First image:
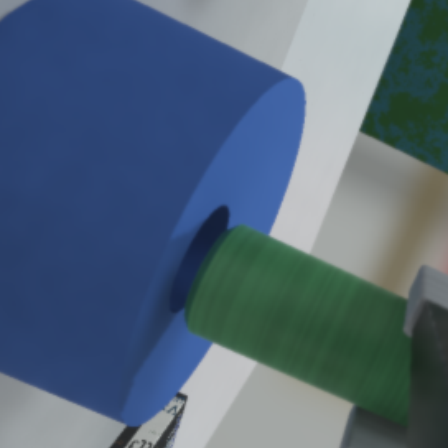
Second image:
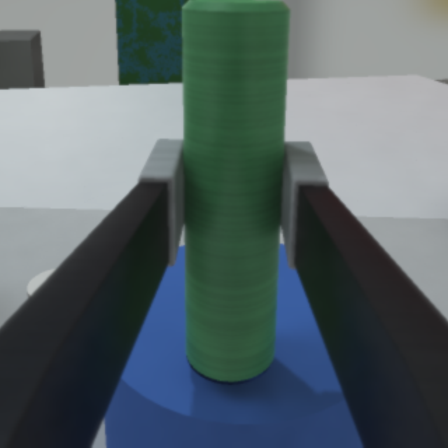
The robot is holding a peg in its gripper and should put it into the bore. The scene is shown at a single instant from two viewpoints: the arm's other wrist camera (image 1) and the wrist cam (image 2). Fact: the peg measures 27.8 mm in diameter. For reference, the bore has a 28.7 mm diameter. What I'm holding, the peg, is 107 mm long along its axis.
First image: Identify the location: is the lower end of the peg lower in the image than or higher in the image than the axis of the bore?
lower

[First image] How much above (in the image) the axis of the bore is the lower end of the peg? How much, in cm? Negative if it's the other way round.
-0.2

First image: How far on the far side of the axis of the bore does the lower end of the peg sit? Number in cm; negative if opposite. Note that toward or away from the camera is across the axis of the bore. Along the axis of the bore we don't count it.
-0.6
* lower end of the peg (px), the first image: (210, 274)
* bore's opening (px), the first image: (201, 259)
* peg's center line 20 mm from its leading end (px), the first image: (290, 310)
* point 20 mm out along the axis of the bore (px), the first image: (277, 293)
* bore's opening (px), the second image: (229, 350)
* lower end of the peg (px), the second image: (230, 352)
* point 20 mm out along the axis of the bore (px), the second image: (230, 297)
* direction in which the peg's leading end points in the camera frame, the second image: [-0.01, 0.96, 0.27]
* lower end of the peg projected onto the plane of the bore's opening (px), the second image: (229, 365)
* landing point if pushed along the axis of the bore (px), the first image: (190, 265)
